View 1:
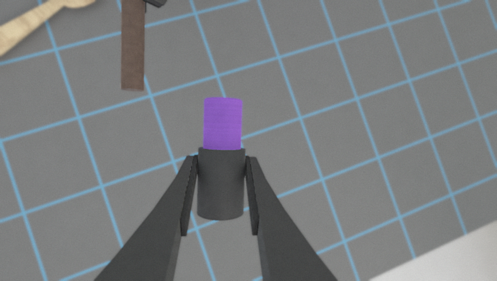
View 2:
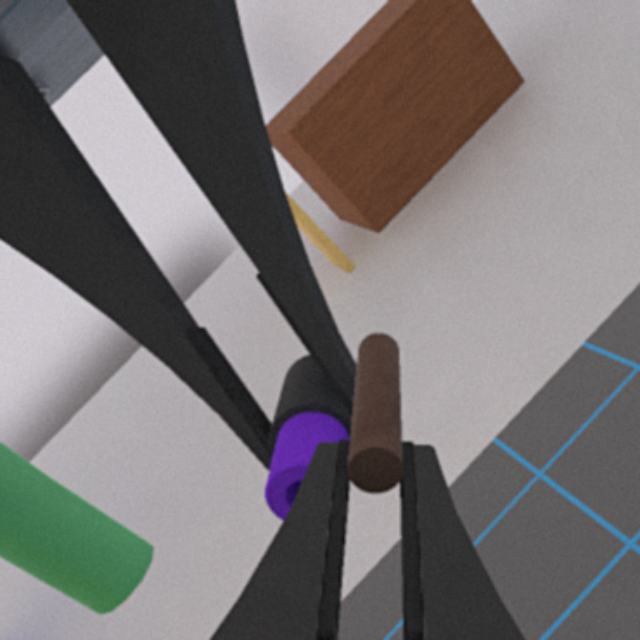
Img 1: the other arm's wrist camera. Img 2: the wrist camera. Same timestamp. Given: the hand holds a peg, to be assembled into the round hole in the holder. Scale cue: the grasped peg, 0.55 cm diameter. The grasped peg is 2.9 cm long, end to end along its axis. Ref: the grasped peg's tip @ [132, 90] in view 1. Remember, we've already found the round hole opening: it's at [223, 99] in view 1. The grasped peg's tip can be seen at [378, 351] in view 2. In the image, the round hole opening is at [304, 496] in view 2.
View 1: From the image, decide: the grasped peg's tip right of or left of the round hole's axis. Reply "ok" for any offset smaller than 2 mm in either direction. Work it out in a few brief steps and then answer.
Tip at [132, 90], round hole at [223, 99]
Gap along the axis ≈ 0.1 mm
Pushed straight in, it lands at [132, 90]
Its miss has a component of 90.3 px left
Scale that way ≈ 3.66 px/mm
Offset = 90.3 / 3.66 = 24.7 mm
Final answer: Left
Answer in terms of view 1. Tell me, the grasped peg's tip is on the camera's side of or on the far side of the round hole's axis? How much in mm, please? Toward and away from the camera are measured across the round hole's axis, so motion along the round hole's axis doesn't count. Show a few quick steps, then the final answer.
View 1: tip at [132, 90], round hole at [223, 99]
View 2: tip at [378, 351], round hole at [304, 496]
Let g be the gap along the axis, d the offset away from view 1's camera, and s the offset to the right in view 1
s ≈ -24.6 mm
In view 1 it looks 1.4 mm out along the axis: 0.99 g - 0.11 d - 0.02 s = 1.4
In view 2 it looks 6.4 mm across the axis (right is positive): 0.85 d - 0.52 s = 6.4
Solving: g = 0.1 mm, d = -7.5 mm
Final answer: 7.5 mm to the camera's side
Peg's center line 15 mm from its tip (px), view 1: [133, 30]
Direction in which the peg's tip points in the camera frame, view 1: [-0.03, 1.00, 0.05]
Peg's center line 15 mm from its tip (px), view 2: [377, 404]
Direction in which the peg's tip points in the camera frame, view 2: [-0.06, -0.48, 0.88]
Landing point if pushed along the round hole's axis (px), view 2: [378, 351]
